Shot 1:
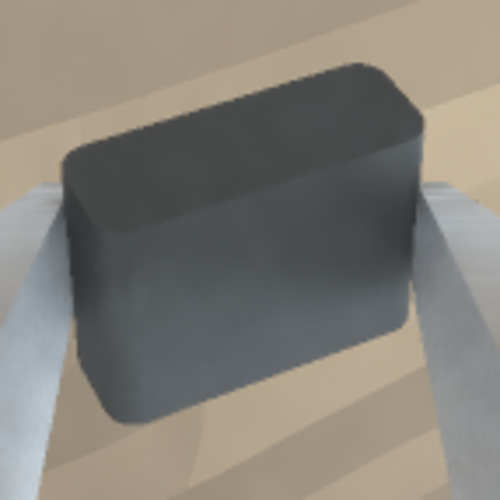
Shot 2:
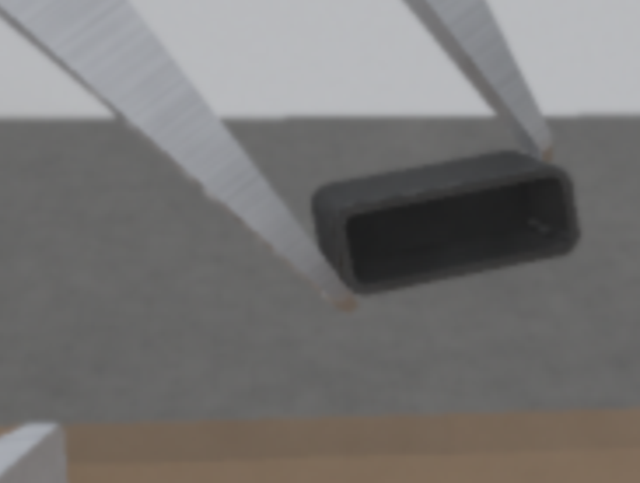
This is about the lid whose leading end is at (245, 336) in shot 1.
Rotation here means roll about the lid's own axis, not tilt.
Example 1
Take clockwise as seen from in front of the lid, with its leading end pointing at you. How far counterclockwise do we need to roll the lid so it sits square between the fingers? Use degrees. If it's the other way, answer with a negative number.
+26
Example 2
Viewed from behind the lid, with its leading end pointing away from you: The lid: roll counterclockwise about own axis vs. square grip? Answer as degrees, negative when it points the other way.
+26
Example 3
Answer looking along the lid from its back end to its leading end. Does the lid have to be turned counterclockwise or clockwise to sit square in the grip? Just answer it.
Clockwise
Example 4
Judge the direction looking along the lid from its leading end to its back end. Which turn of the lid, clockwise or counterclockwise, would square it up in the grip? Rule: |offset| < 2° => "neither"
Counterclockwise
